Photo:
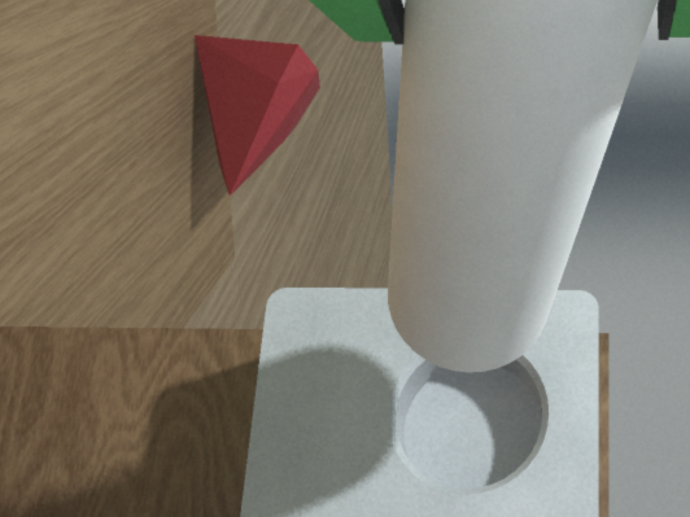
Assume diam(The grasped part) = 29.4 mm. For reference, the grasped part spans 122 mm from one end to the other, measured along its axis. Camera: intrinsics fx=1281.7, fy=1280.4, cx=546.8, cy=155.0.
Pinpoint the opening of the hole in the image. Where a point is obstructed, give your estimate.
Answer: (468, 412)
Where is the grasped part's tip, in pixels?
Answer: (469, 294)
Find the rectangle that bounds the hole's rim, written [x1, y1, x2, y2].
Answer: [395, 342, 541, 486]
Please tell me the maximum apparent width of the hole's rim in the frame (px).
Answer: 148
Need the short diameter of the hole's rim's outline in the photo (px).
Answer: 142
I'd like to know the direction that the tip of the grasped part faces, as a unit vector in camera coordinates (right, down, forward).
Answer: [-0.13, 0.49, 0.86]
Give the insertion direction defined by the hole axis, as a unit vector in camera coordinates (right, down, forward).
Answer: [0.02, 0.44, 0.90]
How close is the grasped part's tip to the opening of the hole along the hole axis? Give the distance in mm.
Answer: 37.3 mm
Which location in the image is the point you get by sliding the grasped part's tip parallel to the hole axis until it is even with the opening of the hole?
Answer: (483, 357)
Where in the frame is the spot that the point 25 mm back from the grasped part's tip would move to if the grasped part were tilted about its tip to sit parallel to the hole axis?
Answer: (457, 241)
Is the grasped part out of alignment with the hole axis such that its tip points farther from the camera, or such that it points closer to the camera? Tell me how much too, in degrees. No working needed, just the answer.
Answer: 1° closer
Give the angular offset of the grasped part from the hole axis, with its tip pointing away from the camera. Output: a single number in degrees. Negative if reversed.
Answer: -1
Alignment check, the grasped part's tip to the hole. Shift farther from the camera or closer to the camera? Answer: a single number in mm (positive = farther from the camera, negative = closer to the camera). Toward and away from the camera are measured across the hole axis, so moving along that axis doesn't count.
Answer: -10.5
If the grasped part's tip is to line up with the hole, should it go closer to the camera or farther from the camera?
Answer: Closer
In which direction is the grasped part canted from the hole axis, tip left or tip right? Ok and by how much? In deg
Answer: 9° left
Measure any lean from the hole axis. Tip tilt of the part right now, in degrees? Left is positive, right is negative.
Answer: +9°
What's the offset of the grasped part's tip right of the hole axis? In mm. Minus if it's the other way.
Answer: +5.9
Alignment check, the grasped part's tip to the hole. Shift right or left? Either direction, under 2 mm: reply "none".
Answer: Left
